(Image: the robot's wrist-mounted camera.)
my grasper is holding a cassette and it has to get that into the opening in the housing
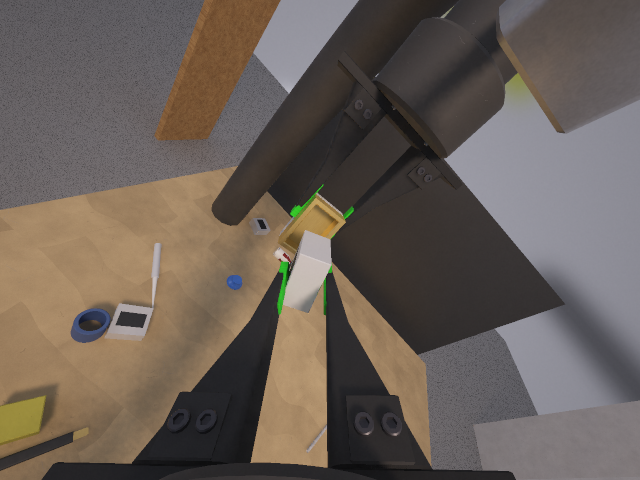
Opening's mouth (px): (311, 232)
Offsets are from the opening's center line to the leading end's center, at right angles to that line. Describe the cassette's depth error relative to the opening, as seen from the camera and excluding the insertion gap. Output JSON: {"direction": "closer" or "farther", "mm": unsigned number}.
{"direction": "farther", "mm": 8}
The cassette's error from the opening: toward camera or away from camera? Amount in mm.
Away from camera, 8 mm.
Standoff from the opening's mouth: 26 mm
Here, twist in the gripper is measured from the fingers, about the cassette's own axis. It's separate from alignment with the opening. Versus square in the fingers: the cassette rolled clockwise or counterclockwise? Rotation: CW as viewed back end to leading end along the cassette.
Clockwise
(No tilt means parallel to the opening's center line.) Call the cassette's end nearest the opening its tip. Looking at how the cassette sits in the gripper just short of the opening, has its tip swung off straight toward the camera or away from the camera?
Its tip has swung 3° away from the camera.
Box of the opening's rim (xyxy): [284, 204, 338, 257]
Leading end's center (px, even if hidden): (308, 256)
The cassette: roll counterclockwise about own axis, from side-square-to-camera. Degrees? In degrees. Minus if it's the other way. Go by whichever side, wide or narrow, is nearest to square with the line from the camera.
-13
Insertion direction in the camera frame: [-0.06, -0.43, 0.90]
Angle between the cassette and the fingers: 8°
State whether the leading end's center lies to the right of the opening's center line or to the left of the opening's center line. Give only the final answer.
Left
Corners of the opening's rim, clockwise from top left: (316, 204), (338, 222), (306, 257), (284, 242)
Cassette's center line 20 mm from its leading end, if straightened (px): (308, 270)
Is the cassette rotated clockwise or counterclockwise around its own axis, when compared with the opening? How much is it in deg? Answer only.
18° counterclockwise
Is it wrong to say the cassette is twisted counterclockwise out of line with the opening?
No
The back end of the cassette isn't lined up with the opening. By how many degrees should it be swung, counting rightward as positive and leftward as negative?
+4°
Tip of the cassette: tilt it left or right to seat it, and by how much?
Left by 4°
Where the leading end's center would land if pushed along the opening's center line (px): (308, 241)
